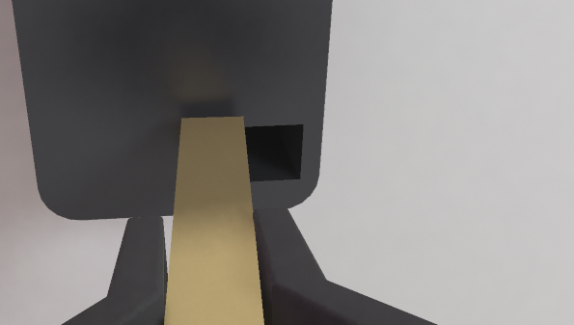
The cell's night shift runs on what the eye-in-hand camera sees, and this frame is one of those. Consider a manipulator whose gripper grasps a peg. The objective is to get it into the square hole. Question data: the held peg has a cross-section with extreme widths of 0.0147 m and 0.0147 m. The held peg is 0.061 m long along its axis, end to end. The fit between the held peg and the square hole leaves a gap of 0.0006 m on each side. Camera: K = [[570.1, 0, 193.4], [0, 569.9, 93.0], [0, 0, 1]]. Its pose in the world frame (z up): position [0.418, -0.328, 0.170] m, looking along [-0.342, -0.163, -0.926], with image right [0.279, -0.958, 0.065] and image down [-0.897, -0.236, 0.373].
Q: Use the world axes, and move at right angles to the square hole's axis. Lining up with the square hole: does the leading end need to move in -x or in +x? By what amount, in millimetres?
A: -x, 1.5 mm

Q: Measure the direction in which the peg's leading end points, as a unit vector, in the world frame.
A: [0.13, -0.05, -0.99]

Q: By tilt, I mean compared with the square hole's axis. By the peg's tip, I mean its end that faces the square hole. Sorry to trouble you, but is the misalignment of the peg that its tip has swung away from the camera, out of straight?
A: No

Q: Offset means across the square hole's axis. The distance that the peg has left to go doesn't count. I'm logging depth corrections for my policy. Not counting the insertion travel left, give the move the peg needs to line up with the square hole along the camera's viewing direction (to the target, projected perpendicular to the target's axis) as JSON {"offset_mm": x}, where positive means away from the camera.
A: {"offset_mm": 10.4}

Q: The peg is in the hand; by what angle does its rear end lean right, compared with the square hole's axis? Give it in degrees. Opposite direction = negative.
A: -7

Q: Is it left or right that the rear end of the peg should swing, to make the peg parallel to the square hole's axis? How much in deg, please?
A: right, 7°

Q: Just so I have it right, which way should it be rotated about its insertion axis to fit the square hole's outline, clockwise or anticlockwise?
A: Clockwise

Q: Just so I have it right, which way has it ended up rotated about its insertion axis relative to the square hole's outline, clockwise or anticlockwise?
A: Anticlockwise

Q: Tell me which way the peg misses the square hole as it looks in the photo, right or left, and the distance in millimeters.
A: Left, 13.1 millimeters

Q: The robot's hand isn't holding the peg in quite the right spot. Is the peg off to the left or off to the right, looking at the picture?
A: It's off to the left.

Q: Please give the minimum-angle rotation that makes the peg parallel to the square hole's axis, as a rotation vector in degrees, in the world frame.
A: [3, 8, 0]

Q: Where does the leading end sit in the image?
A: (213, 143)

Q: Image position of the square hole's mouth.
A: (271, 153)

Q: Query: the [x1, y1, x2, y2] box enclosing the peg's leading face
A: [181, 116, 243, 168]

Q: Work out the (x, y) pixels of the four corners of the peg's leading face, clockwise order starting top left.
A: (181, 118), (243, 116), (243, 166), (185, 168)

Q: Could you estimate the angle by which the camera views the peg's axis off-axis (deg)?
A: 33°

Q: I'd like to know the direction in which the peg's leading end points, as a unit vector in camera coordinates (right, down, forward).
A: [0.03, -0.48, 0.88]

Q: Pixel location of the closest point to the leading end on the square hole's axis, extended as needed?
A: (275, 162)

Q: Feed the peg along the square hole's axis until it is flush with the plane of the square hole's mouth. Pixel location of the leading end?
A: (211, 134)
